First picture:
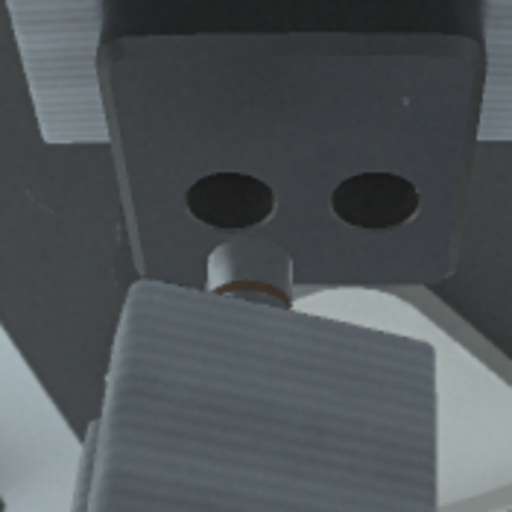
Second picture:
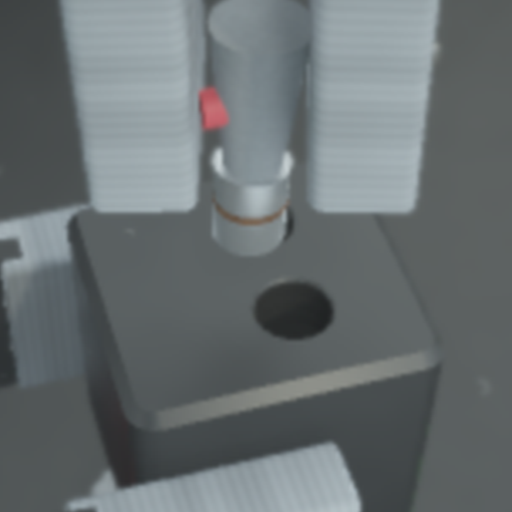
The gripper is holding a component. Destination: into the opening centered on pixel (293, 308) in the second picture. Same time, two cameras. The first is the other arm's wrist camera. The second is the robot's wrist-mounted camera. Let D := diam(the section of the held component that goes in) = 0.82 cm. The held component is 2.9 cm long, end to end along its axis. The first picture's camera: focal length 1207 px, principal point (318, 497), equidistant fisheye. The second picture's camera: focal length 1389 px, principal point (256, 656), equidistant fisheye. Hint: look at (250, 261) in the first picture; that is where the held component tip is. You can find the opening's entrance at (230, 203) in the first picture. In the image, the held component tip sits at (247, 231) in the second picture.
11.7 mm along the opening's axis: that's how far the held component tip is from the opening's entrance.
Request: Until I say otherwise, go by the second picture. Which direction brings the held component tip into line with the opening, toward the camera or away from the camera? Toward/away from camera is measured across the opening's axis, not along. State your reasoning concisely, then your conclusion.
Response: The second picture: tip at (247, 231), opening at (293, 308)
The first picture: tip at (250, 261), opening at (230, 203)
Let g be the gap along the axis, d the offset away from the second picture's camera, and s the offset to the right in the second picture
s ≈ -5.6 mm
In the second picture it looks 8.4 mm out along the axis: 0.66 g + 0.75 d + 0.02 s = 8.4
In the first picture it looks 2.3 mm across the axis (right is positive): 0.97 d - 0.23 s = 2.3
Solving: g = 11.7 mm, d = 1.0 mm
Final answer: toward
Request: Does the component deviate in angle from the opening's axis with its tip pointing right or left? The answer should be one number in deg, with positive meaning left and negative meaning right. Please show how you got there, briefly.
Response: Tip at (247, 231)
20 mm back along its center line: (257, 96)
If it were straight, that would be at (250, 96)
The difference has a component of 6.6 px right
At about 9.91 px/mm, that's 6.6 / 9.91 = 0.7 mm
Its back end leans asin(0.7 / 20) = 2° that way, so its tip points left
Final answer: 2
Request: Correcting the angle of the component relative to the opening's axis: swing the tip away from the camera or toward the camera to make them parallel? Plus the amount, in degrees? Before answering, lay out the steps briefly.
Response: Tip at (247, 231)
20 mm back along its center line: (257, 96)
If it were straight, that would be at (250, 96)
The difference has a component of 0.1 px away from the camera
At about 6.2 px/mm, that's 0.1 / 6.2 = 0.0 mm
Its back end leans asin(0.0 / 20) = 0° that way
Final answer: 0°
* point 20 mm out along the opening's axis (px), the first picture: (221, 360)
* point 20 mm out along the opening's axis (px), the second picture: (300, 186)
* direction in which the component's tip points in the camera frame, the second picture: [-0.05, 0.45, 0.89]
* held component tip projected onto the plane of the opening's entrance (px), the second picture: (246, 300)
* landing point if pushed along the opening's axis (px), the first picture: (254, 172)
